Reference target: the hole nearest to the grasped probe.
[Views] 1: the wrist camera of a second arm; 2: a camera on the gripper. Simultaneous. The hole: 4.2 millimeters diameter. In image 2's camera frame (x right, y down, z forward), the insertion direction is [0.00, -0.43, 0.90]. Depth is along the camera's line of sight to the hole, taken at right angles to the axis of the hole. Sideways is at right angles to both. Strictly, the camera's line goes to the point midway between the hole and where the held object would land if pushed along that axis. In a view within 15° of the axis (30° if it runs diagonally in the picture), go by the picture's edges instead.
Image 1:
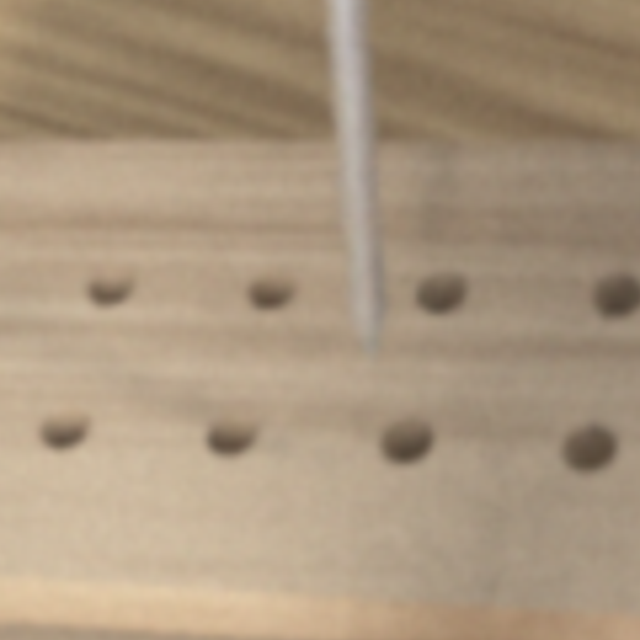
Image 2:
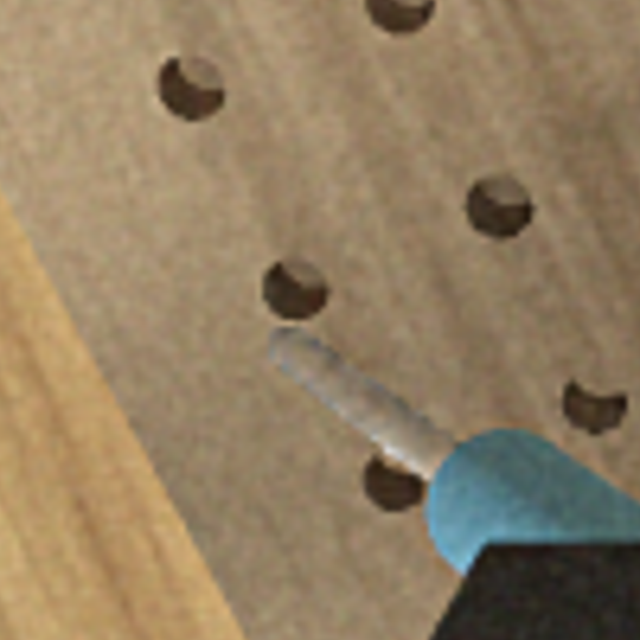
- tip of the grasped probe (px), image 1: [371, 363]
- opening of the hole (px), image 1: [406, 441]
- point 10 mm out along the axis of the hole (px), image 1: [376, 363]
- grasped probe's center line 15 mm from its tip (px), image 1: [358, 176]
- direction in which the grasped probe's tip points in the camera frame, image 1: [0.07, 0.90, 0.44]
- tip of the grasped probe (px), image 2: [271, 333]
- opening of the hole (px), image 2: [295, 289]
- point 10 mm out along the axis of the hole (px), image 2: [269, 345]
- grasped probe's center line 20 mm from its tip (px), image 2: [372, 408]
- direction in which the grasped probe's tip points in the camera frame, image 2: [-0.43, -0.28, 0.86]
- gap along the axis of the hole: 9.6 mm
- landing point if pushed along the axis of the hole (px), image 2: [295, 280]
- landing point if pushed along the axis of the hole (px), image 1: [400, 437]
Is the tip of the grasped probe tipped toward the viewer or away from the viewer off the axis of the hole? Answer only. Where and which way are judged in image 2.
away
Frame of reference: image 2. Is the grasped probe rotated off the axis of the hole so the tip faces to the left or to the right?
left
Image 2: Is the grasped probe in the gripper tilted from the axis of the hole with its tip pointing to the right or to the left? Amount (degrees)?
left, 20°
